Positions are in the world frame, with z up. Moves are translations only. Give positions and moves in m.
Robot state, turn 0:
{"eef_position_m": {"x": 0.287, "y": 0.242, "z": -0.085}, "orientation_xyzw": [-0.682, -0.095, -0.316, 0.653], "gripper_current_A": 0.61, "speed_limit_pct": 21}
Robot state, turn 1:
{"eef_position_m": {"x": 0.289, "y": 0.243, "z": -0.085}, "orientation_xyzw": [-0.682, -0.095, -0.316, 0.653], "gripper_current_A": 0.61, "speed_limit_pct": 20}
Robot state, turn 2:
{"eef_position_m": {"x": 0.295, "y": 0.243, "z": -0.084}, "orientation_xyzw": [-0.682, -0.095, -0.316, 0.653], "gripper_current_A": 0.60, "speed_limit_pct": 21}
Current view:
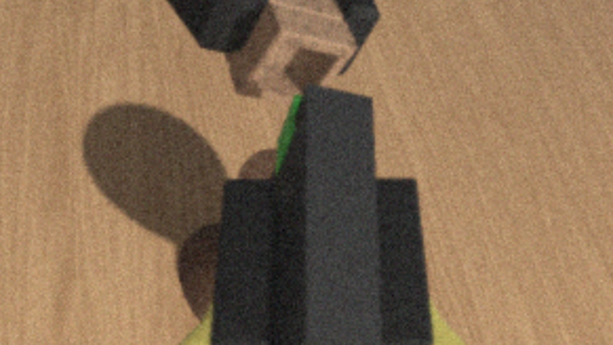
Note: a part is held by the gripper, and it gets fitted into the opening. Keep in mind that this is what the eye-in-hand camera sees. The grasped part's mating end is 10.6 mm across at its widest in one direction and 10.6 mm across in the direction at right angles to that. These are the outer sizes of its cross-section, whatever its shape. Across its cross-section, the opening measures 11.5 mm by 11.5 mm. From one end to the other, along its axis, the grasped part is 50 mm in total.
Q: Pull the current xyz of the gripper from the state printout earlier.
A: {"x": 0.295, "y": 0.243, "z": -0.084}
